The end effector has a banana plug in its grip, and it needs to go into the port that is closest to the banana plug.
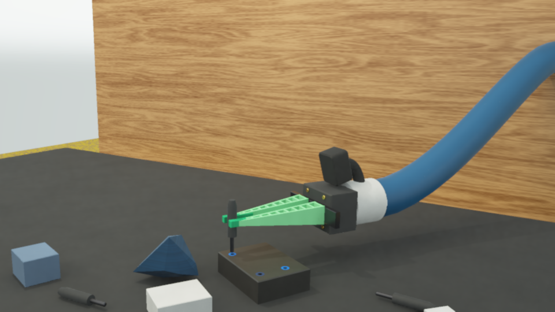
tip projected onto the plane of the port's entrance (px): (232, 253)
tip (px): (232, 252)
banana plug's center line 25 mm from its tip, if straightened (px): (232, 229)
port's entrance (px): (232, 254)
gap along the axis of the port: 1.9 mm

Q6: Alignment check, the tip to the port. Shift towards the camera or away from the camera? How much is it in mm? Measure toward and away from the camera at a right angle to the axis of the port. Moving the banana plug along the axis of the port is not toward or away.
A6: Unclear from this view: probably between 6.0 mm towards and 6.0 mm away. A closer look or another angle would help.
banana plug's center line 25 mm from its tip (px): (232, 229)

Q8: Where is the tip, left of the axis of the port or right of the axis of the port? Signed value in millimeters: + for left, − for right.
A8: 0.3
